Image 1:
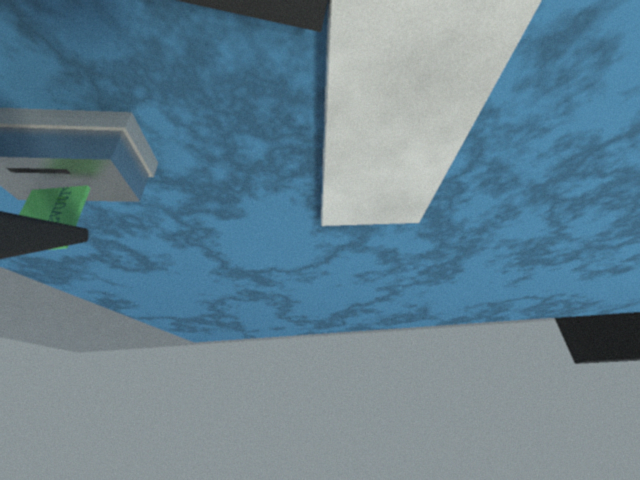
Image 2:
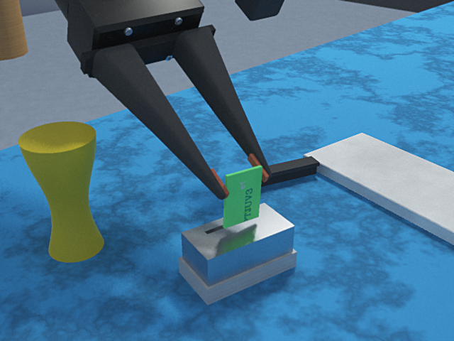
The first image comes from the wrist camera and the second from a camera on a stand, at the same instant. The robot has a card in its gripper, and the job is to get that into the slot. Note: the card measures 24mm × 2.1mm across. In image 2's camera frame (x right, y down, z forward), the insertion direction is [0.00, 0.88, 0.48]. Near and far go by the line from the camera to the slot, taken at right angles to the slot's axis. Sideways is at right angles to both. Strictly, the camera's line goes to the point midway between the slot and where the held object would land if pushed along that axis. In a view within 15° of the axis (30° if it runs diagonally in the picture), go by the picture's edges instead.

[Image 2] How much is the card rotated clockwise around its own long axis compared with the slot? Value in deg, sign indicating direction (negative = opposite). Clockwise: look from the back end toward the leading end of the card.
-4
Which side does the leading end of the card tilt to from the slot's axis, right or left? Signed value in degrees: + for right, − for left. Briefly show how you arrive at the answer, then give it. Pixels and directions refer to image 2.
Leading end at (241, 222)
30 mm back along its center line: (244, 173)
If it were straight, that would be at (241, 175)
The difference has a component of 2.4 px right
At about 1.86 px/mm, that's 2.4 / 1.86 = 1.3 mm
Its back end leans asin(1.3 / 30) = 2° that way, so its leading end points left
So: -2
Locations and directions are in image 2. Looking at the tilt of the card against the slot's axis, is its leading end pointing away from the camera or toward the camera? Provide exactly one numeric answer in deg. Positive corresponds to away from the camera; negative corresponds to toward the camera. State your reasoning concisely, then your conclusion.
Leading end at (241, 222)
30 mm back along its center line: (244, 173)
If it were straight, that would be at (241, 175)
The difference has a component of 1.8 px away from the camera
At about 0.9 px/mm, that's 1.8 / 0.9 = 2.0 mm
Its back end leans asin(2.0 / 30) = 4° that way, so its leading end points toward the camera
So: -4
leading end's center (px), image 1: (61, 188)
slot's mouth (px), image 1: (39, 170)
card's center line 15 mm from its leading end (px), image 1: (49, 215)
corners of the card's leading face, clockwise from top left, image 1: (32, 189), (87, 185), (90, 188), (35, 192)
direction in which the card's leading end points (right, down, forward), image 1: [-0.11, -0.84, 0.53]
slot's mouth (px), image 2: (224, 226)
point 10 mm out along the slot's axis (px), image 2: (224, 211)
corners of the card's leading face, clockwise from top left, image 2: (222, 227), (256, 215), (258, 217), (225, 228)
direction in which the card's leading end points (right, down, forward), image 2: [-0.04, 0.91, 0.42]
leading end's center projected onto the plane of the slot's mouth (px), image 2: (241, 228)
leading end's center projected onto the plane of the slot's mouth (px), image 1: (65, 181)
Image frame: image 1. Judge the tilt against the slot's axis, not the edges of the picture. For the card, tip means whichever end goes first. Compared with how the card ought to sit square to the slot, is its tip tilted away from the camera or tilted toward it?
Away from the camera
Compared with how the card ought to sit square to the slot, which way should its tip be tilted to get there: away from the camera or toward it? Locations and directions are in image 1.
Toward it
